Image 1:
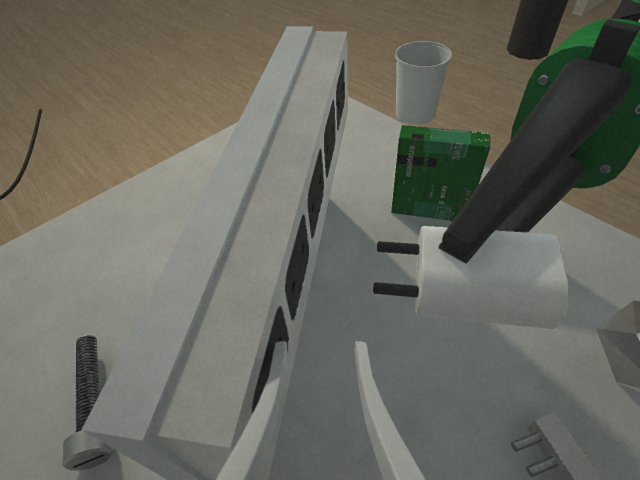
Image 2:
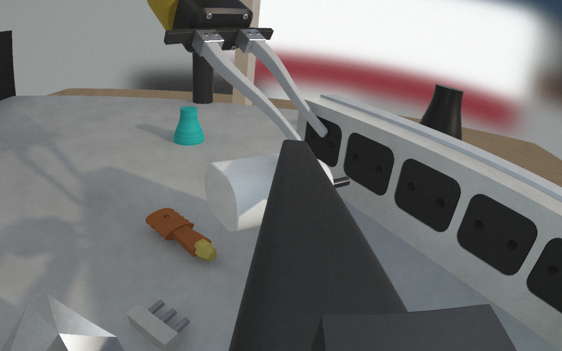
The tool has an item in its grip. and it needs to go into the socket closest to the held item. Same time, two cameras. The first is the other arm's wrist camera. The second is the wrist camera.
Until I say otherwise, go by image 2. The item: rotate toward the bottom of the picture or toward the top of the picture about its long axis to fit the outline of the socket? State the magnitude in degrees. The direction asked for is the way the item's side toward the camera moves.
4° down
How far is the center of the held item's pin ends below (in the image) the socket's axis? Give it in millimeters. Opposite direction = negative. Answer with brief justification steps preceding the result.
Tip at [334, 174], socket at [366, 163]
Gap along the axis ≈ 29.4 mm
Pushed straight in, it lands at [371, 166]
Its miss has a component of 3.5 px toward the bottom of the picture
Scale that way ≈ 1.73 px/mm
Offset = 3.5 / 1.73 = 2.0 mm
Final answer: 2.0
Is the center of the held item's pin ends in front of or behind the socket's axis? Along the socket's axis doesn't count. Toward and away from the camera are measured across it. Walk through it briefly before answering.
Image 2: tip at [334, 174], socket at [366, 163]
Image 1: tip at [375, 266], socket at [298, 267]
Let g be the gap along the axis, d the offset away from image 2's camera, and s the offset downward in image 2
s ≈ 2.0 mm
In image 2 it looks 17.3 mm out along the axis: 0.67 g + 0.74 d - 0.01 s = 17.3
In image 1 it looks 29.3 mm out along the axis: 0.98 g - 0.01 d + 0.2 s = 29.3
Solving: g = 29.5 mm, d = -3.3 mm
Final answer: in front
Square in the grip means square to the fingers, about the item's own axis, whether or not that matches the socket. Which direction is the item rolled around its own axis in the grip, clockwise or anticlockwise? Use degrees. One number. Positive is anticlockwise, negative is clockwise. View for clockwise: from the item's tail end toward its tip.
4
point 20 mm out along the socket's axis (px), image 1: [349, 272]
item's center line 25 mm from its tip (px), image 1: [442, 271]
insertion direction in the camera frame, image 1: [-0.99, -0.09, 0.15]
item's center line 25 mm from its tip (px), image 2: [295, 182]
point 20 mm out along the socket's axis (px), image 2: [342, 168]
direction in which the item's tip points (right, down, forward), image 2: [0.83, -0.14, 0.53]
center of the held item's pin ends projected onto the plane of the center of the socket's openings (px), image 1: [300, 259]
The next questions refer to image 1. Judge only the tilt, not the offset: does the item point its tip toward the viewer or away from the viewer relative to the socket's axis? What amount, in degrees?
1° away
